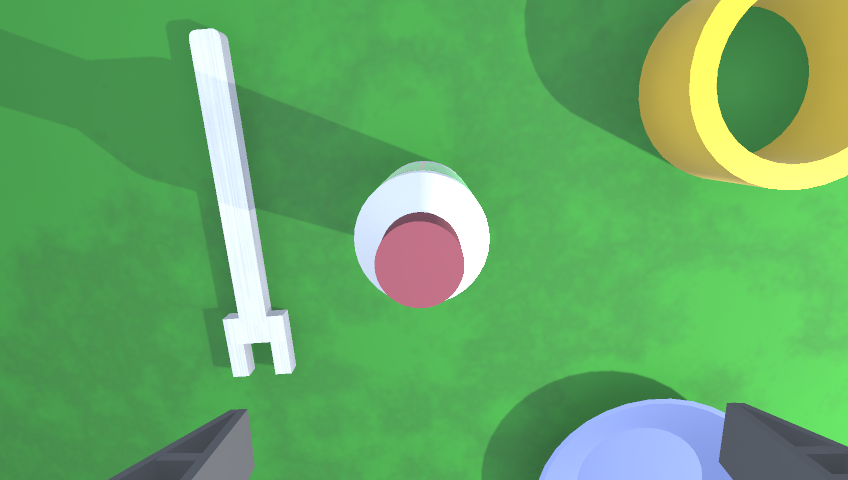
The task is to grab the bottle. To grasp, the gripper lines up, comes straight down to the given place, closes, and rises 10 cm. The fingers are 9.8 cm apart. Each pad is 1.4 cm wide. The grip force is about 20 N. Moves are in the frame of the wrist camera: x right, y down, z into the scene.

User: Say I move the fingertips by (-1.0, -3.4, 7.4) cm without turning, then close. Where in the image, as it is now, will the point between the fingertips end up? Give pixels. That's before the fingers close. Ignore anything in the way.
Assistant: (430, 258)

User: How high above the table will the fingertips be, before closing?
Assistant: 8.9 cm

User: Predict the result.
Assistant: It's held firmly, and lifts cleanly.

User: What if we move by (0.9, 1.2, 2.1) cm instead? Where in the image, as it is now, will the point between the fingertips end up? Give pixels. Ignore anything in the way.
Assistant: (508, 444)

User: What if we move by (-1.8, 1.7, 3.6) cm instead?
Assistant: (406, 441)
